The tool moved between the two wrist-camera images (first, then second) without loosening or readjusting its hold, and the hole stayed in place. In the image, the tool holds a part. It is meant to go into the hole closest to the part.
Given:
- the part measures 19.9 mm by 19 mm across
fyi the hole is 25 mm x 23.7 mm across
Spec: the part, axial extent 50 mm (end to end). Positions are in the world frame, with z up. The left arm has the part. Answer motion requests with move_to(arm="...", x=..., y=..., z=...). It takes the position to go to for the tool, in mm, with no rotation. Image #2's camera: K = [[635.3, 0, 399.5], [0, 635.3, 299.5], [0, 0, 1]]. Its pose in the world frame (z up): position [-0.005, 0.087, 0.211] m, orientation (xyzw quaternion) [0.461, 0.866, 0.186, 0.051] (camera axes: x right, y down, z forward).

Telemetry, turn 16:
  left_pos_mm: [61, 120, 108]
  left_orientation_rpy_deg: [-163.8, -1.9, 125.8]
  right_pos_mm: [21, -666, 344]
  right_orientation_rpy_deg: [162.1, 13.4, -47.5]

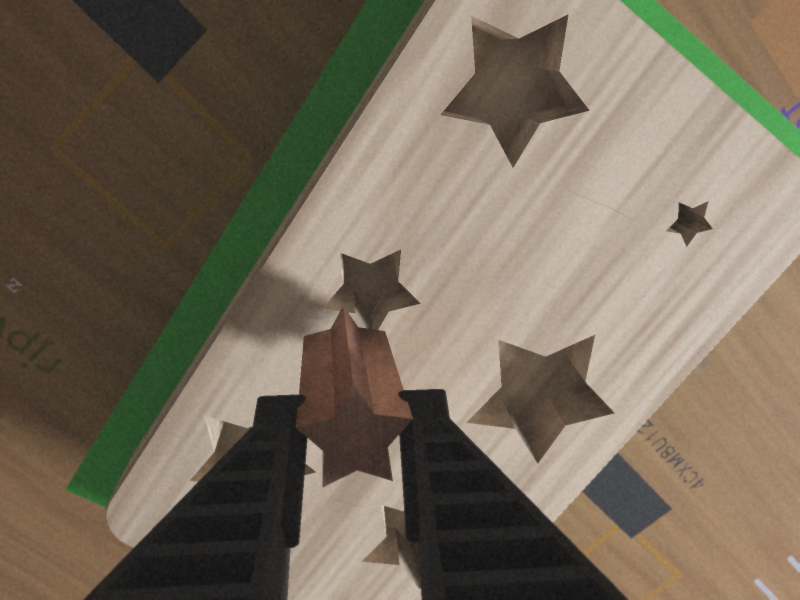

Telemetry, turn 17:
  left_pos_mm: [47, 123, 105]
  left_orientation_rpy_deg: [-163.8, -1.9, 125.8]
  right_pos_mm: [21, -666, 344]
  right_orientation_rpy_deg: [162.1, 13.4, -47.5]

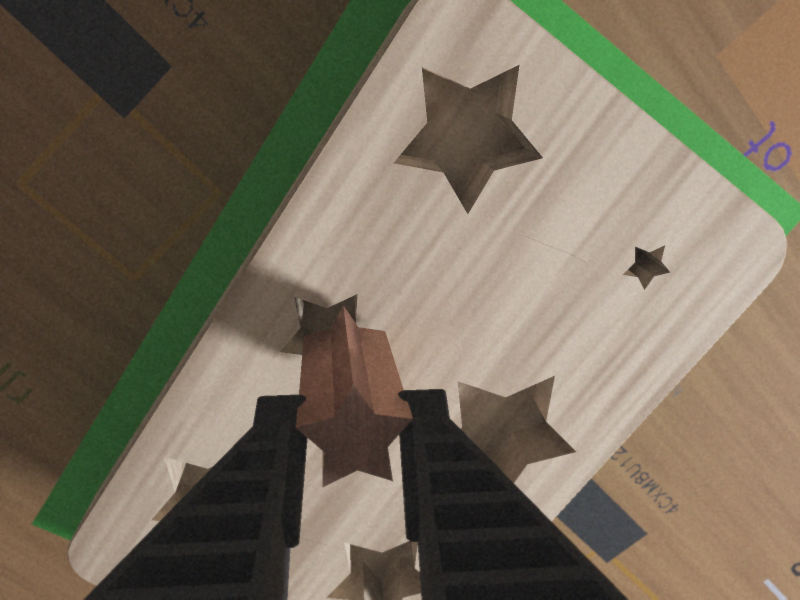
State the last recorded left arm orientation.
[-163.8, -1.9, 125.8]
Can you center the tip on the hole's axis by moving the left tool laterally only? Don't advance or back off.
move_to(arm="left", x=48, y=119, z=105)
